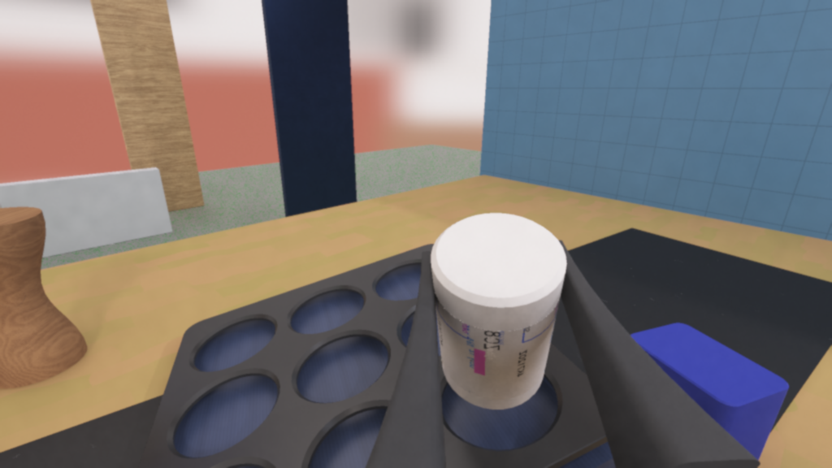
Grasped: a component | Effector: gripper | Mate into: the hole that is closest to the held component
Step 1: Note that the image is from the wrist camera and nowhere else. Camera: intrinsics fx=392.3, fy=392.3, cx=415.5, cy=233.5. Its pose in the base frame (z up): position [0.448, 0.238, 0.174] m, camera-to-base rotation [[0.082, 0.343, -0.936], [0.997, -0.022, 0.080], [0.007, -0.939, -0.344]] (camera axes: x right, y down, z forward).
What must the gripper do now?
Swing the component's tail end 6° left and 16° farther from the camera, pivoting on its leading end. Move the component 4 mm closer to the camera. Then push it straight in.
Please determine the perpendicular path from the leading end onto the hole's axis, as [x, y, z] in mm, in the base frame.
[4.5, -0.5, -0.3]
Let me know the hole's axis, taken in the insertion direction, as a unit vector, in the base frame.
[-0.05, 0.20, -0.98]
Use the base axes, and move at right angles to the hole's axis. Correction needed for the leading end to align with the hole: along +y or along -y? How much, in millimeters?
0 mm
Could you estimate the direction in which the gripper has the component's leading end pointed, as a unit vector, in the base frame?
[-0.34, 0.14, -0.93]
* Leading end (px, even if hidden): [491, 362]
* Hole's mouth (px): [496, 394]
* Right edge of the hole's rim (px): [555, 389]
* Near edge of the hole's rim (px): [504, 446]
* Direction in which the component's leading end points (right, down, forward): [0.10, 0.75, 0.65]
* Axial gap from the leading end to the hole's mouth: 15 mm
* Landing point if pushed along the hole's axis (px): [495, 386]
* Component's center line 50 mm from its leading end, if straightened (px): [477, 266]
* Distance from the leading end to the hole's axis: 4 mm
